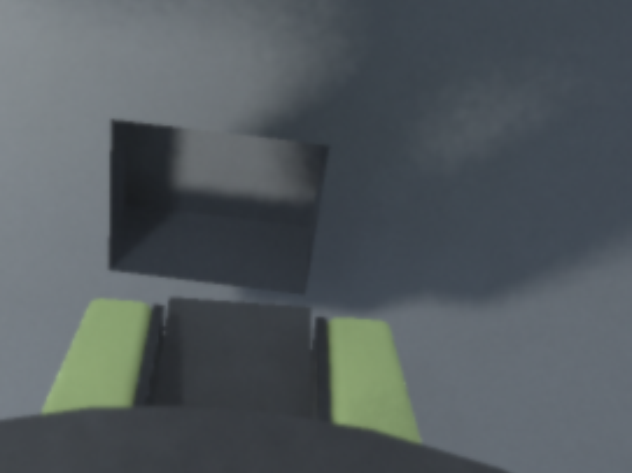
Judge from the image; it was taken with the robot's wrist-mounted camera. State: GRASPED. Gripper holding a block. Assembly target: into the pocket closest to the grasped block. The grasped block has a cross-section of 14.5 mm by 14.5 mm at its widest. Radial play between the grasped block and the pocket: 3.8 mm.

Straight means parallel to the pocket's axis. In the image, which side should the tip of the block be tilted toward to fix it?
Right
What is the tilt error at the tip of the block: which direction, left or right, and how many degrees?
Left, 2°
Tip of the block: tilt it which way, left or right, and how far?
2° to the right
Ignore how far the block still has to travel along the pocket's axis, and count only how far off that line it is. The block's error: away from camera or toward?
Away from the camera.
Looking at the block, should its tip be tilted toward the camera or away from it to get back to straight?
toward
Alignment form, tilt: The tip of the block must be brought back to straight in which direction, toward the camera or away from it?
The tip must be brought back 2° toward the camera.
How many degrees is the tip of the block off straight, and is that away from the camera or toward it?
2°, away from the camera
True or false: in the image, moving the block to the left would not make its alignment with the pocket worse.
True
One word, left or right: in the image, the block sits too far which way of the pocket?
right
